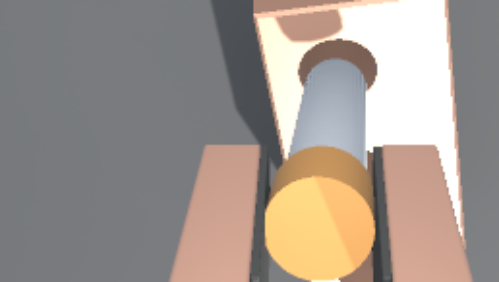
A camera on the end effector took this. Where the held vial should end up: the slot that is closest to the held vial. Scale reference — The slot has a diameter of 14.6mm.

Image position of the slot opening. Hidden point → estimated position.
x=337, y=71

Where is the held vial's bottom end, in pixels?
x=335, y=87

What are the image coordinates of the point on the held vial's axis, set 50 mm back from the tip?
x=322, y=201

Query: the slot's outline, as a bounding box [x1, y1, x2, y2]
[298, 38, 377, 102]

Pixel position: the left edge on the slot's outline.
x=298, y=74

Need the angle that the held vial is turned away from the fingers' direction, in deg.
20 degrees

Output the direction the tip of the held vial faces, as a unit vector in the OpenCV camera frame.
[0.05, -0.20, 0.98]

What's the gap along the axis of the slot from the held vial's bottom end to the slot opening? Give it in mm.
5.5 mm

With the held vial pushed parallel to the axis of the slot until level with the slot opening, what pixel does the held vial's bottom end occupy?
x=334, y=68

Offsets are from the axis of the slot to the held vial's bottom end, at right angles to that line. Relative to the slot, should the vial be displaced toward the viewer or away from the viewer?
Away from the viewer

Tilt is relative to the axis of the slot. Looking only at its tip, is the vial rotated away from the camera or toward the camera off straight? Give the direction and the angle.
Away from the camera, 22°

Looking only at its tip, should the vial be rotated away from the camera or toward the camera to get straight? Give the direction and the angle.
Toward the camera, 22°

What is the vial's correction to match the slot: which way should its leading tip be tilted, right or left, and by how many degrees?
Left, 3 degrees
